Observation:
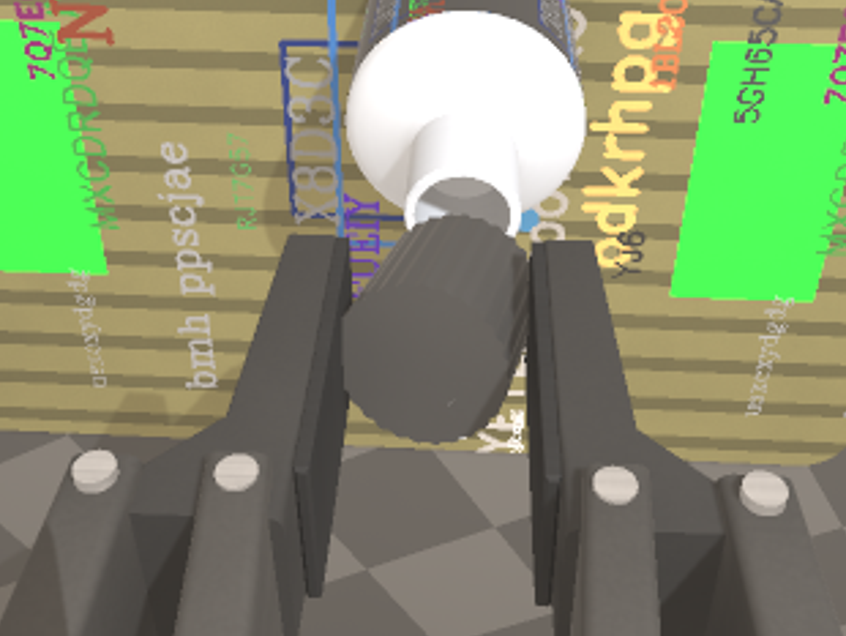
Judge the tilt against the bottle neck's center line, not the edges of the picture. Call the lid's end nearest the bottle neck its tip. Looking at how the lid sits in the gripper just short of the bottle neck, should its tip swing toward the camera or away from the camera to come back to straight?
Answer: Its tip should swing 13° toward the camera.
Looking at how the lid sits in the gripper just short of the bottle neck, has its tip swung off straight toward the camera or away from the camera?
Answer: Its tip has swung 13° away from the camera.
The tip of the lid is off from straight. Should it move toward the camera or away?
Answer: toward
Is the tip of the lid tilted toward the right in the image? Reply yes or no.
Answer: yes
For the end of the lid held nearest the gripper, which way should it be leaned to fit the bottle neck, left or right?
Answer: right
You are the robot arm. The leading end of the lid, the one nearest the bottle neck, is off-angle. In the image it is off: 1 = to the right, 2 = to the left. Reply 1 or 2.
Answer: 1
